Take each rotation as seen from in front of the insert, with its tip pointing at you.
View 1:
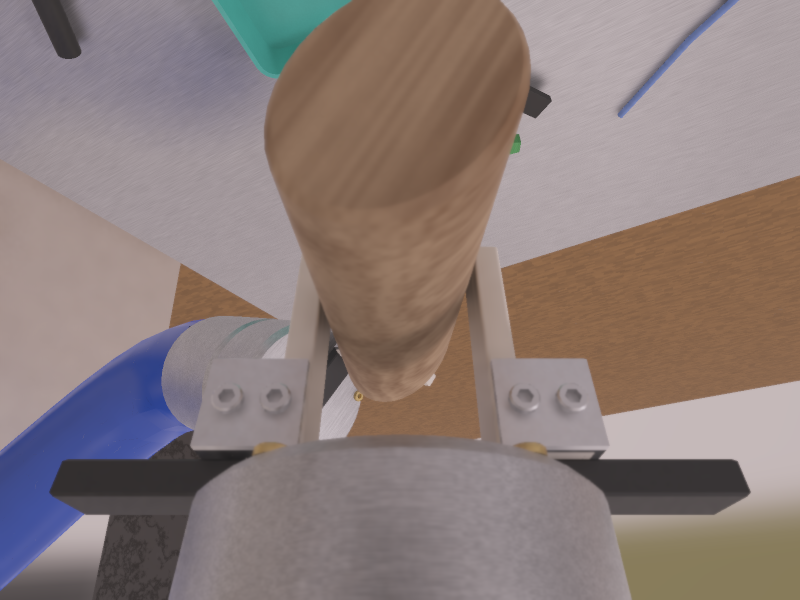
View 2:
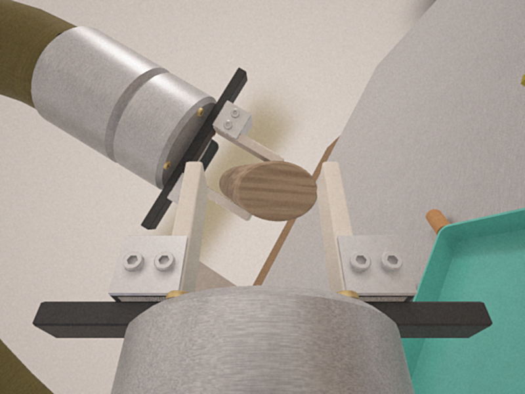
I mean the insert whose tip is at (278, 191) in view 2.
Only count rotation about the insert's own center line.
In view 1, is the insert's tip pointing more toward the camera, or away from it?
Away

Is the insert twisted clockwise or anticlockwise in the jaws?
Anticlockwise
